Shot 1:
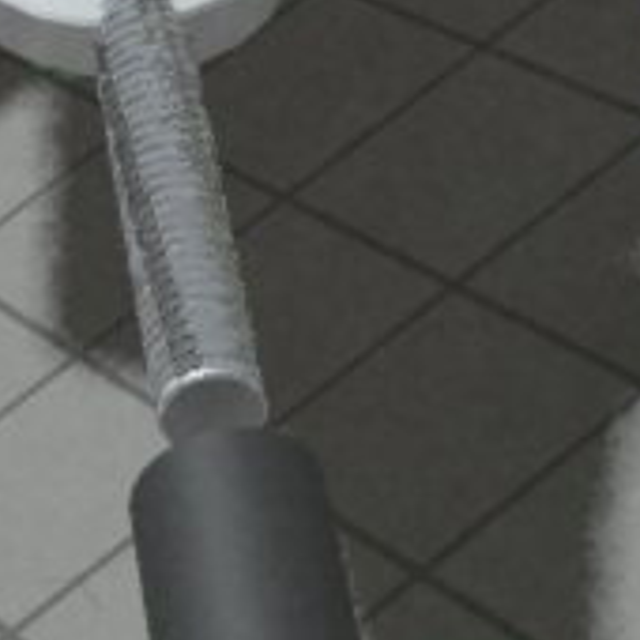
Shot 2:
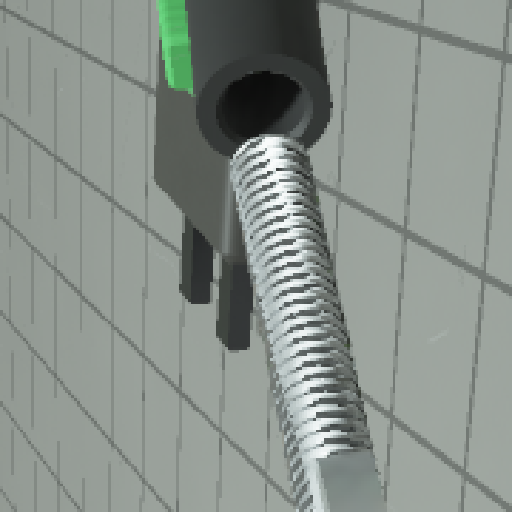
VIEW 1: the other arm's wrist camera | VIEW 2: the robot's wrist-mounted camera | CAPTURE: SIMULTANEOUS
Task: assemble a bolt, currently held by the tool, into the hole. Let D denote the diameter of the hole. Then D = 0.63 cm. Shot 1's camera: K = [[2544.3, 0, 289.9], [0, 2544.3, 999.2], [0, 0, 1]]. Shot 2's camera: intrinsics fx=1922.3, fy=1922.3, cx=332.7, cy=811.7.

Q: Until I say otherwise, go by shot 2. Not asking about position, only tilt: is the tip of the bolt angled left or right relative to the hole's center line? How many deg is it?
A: left, 3 degrees
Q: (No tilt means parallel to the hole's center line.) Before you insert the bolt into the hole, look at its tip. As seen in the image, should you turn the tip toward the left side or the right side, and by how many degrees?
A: The right side, 3 degrees
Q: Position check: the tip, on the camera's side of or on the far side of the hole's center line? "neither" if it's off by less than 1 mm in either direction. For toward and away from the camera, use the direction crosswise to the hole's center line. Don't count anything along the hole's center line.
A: neither
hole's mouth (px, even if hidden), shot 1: x=228, y=498
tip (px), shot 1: x=213, y=416
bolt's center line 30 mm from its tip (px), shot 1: x=145, y=60
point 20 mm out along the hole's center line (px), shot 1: x=177, y=225
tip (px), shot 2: x=269, y=163
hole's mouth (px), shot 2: x=264, y=110
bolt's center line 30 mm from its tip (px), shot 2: x=334, y=478
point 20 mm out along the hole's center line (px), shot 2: x=289, y=307
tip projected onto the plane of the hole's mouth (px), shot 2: x=263, y=111
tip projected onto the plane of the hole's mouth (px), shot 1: x=227, y=497
